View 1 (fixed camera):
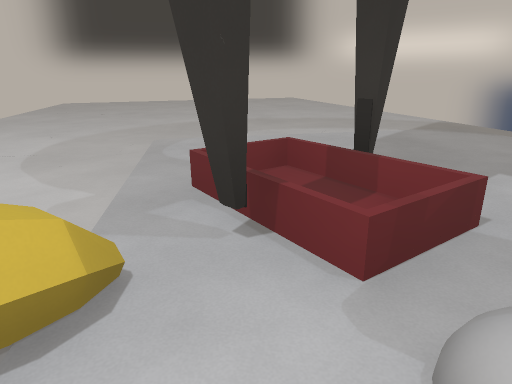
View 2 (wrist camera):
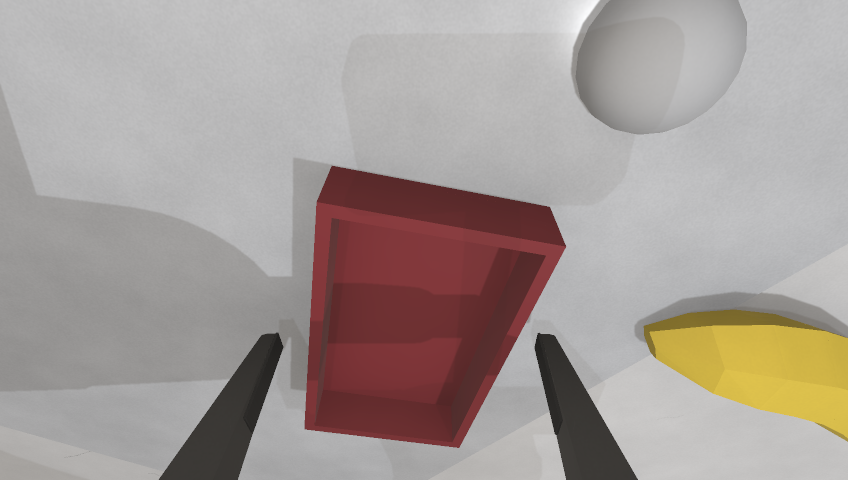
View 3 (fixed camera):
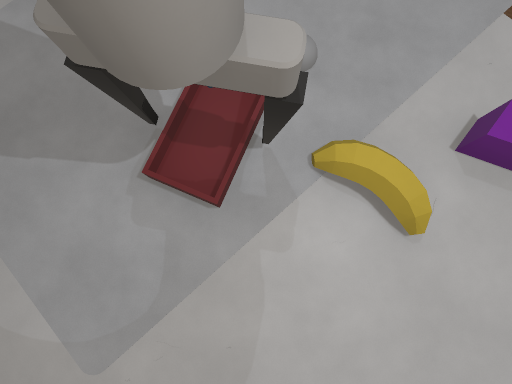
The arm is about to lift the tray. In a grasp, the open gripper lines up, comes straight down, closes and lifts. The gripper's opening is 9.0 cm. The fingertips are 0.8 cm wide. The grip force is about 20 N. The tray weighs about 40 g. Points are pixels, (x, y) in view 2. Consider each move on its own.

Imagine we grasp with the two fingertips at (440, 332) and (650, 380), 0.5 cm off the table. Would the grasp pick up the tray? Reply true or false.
true

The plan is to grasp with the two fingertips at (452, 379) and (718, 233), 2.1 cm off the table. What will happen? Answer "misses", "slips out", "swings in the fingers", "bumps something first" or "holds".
misses

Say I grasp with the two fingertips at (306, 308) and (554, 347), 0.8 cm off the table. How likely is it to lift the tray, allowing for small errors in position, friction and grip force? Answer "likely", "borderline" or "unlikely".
likely

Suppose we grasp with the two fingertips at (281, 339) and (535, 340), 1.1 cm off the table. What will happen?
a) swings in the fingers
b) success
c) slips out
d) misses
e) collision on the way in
b

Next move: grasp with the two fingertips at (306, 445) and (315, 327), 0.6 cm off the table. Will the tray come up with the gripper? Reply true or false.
false

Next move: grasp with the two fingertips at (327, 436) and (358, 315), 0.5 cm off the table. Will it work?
Yes.

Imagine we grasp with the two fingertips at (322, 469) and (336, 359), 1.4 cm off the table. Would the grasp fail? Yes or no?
No

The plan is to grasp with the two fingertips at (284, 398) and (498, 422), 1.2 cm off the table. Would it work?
Yes.
